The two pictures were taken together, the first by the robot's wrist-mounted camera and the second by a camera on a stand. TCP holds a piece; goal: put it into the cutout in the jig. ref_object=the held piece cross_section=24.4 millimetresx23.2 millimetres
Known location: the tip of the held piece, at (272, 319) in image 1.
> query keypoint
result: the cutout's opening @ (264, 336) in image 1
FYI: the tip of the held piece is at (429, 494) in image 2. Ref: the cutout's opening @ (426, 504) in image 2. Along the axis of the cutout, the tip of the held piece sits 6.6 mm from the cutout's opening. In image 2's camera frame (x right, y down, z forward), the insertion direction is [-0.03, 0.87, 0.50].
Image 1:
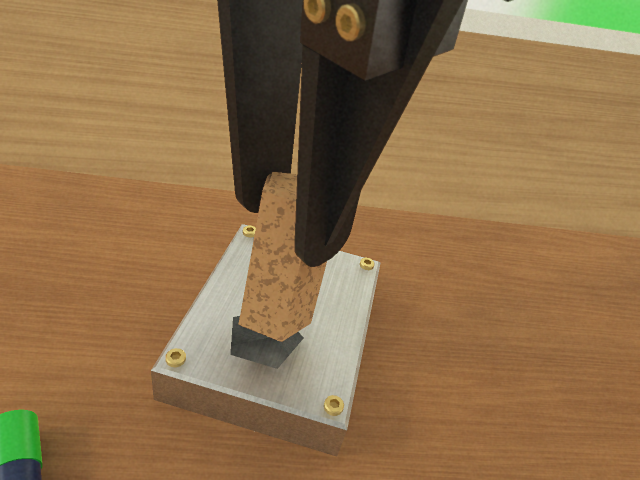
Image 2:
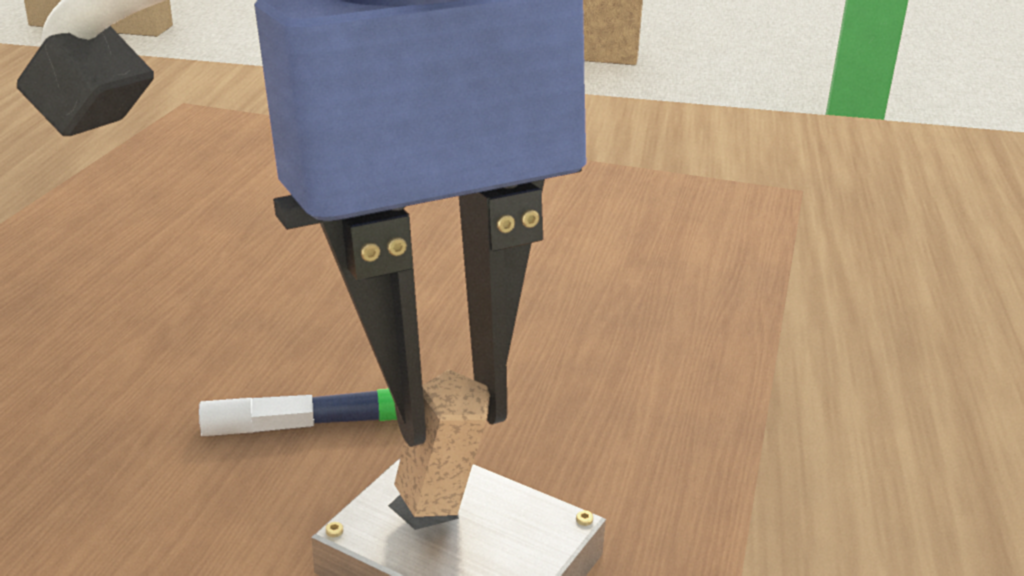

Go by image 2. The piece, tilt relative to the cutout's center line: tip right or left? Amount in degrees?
Left, 10.8 degrees

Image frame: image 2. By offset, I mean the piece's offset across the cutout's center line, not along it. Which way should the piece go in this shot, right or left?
It should go left.

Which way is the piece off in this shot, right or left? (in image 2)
It's off to the right.

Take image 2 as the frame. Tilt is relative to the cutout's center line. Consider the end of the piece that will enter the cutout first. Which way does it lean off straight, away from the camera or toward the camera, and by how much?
Away from the camera, 8.3°

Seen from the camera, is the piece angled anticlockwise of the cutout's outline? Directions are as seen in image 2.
No

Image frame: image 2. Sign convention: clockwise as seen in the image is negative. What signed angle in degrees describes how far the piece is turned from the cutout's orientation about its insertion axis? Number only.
-7.8

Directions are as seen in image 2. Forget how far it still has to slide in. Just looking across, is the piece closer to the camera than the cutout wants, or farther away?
closer

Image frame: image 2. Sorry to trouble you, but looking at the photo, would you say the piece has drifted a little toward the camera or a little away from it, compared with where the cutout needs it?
toward
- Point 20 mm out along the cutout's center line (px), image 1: (270, 295)
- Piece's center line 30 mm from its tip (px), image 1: (289, 239)
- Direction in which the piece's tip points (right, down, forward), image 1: [-0.22, 0.88, 0.42]
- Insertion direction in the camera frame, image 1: [-0.16, 0.76, 0.62]
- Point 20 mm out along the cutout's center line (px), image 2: (425, 459)
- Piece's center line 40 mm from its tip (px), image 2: (452, 411)
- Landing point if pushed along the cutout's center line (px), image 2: (429, 509)
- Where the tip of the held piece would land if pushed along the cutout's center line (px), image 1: (270, 332)

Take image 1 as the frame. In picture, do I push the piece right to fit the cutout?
No
